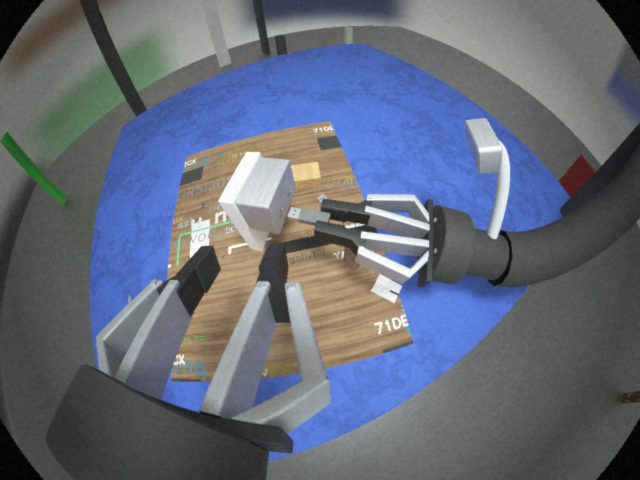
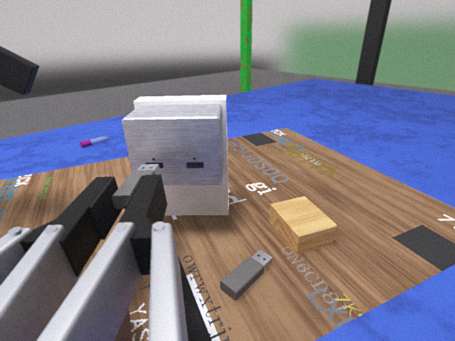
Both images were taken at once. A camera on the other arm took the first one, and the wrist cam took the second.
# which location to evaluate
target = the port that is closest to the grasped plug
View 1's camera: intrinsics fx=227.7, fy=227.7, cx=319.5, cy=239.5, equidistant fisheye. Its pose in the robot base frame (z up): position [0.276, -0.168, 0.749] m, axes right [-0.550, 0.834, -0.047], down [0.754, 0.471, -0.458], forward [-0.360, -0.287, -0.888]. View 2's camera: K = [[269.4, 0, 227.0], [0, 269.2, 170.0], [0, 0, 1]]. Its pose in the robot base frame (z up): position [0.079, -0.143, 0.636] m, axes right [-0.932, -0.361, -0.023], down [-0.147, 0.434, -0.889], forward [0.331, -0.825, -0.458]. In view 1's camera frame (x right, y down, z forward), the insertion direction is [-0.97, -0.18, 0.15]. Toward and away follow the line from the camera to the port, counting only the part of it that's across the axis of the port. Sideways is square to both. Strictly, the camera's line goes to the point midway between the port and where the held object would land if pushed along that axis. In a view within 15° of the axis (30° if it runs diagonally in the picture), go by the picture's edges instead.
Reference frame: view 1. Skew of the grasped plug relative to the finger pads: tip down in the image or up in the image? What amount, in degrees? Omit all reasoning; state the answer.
2° up
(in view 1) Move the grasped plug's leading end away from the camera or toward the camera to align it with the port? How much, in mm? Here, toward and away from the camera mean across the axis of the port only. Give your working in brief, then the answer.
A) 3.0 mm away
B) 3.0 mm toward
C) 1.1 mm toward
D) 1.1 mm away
View 1: tip at (289, 212), port at (281, 213)
View 2: tip at (150, 167), port at (154, 165)
Let g be the gap along the axis, d the offset away from view 1's camera, and s the offset downward in view 1
s ≈ -2.1 mm
In view 1 it looks 8.1 mm out along the axis: 0.94 g + 0.33 d = 8.1
In view 2 it looks -1.9 mm across the axis (right is positive): 0.91 d - 0.41 s = -1.9
Solving: g = 9.7 mm, d = -3.0 mm
=> A
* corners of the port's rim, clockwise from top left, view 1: (282, 207), (283, 210), (280, 219), (279, 216)
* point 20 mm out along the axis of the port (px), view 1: (299, 216)
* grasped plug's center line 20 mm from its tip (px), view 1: (307, 216)
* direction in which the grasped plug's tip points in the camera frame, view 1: [-0.96, -0.22, 0.16]
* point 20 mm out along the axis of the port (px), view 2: (146, 179)
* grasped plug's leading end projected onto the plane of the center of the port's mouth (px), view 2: (154, 161)
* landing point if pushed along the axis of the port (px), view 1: (280, 211)
